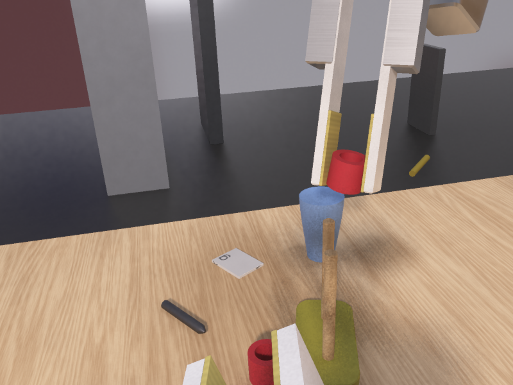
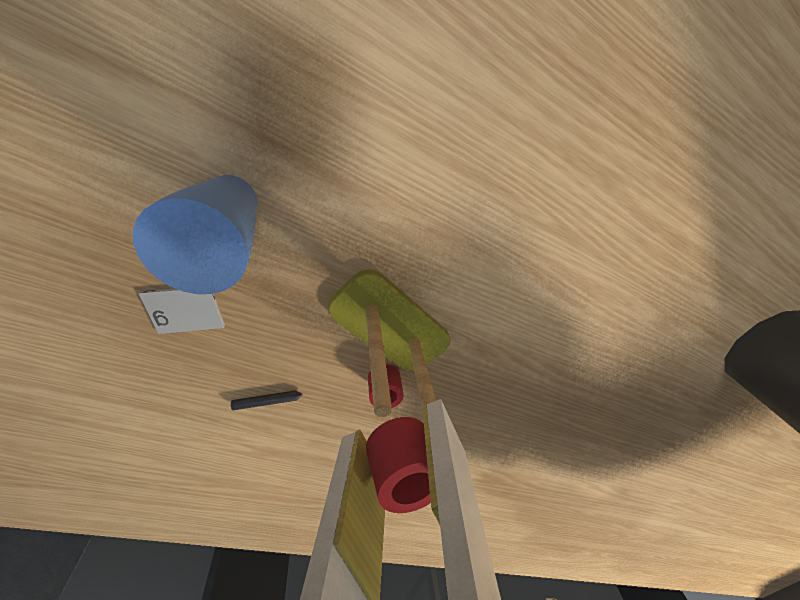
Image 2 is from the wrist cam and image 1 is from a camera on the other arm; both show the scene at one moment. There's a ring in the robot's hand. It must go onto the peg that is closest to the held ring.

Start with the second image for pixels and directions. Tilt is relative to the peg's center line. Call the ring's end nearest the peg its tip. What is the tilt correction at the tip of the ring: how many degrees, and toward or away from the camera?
5° toward the camera
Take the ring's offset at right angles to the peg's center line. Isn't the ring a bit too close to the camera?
Yes
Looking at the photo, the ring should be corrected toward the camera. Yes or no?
No
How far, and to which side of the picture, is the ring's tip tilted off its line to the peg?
9° to the left
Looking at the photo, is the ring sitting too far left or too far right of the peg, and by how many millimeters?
Too far right, 3 mm
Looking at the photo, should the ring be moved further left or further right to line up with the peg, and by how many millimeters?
Further left, 3 mm
